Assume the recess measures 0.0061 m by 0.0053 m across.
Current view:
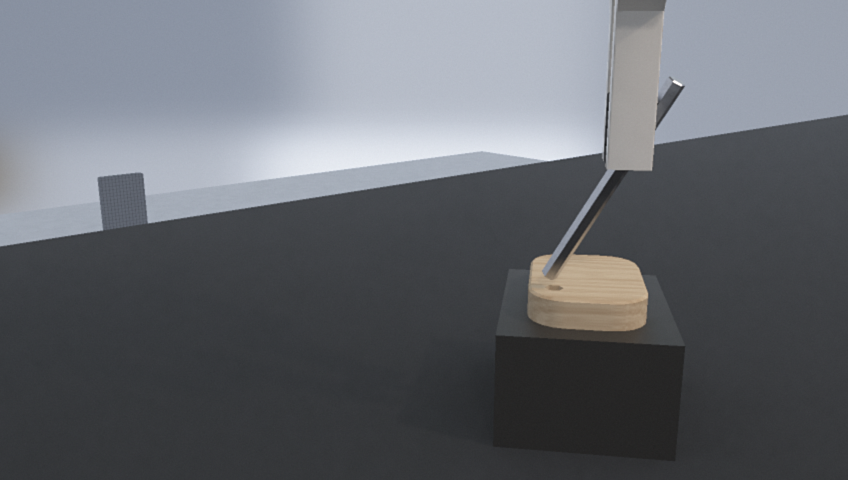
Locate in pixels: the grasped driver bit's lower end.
(548, 275)
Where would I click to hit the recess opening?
(554, 287)
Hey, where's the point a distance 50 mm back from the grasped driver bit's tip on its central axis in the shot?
(632, 148)
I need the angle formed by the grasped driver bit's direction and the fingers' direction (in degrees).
31°
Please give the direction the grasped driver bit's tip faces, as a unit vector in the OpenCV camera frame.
[-0.40, 0.76, 0.52]
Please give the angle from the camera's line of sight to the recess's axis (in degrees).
72°
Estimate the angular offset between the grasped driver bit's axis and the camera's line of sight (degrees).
61°
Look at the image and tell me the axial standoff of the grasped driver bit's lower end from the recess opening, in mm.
4.2 mm
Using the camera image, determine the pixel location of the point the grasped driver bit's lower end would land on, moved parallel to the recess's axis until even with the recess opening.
(548, 287)
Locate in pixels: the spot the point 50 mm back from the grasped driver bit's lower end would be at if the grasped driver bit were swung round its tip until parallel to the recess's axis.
(554, 118)
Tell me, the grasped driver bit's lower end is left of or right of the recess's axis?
left
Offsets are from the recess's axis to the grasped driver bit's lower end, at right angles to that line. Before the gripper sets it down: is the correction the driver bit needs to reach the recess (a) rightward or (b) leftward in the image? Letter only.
a
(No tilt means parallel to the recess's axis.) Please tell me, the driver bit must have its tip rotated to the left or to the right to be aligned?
To the right.
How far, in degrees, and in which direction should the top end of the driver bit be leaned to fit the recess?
27° to the left
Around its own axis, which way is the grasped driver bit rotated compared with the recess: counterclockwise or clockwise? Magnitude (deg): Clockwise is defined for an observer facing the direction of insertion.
Unclear from this view: somewhere between 21° clockwise and 7° counterclockwise. A closer look or another angle would help.
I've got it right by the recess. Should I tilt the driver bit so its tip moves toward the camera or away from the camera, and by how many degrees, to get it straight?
Tip toward the camera, 16°
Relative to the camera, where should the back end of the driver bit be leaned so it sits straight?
Away from the camera
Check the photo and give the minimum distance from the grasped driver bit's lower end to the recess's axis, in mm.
1.9 mm
